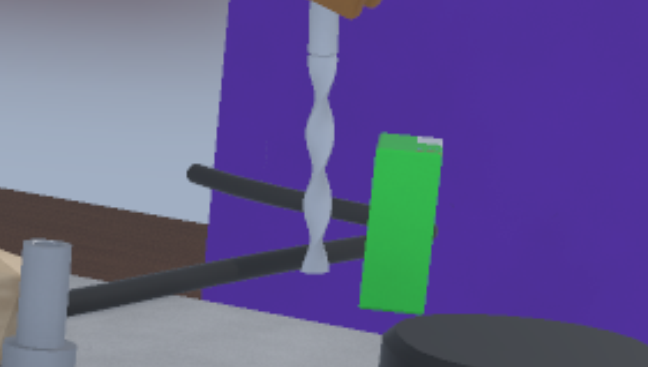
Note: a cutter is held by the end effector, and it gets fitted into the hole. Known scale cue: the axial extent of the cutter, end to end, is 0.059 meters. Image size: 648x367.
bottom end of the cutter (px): (315, 271)
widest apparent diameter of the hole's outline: 29 px
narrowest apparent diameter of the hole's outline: 5 px
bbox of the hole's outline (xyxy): [33, 241, 61, 246]
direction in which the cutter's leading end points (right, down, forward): [-0.01, 0.92, 0.38]
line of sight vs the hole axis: 79.9 degrees
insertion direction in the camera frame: [-0.08, 0.96, 0.28]
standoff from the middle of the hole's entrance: 2.2 mm
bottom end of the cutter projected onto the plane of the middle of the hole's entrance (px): (313, 286)
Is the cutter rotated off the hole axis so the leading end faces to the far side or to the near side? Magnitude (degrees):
far side, 6.1 degrees
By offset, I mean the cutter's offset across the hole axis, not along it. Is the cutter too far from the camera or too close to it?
Too close to the camera, by 15.9 mm.
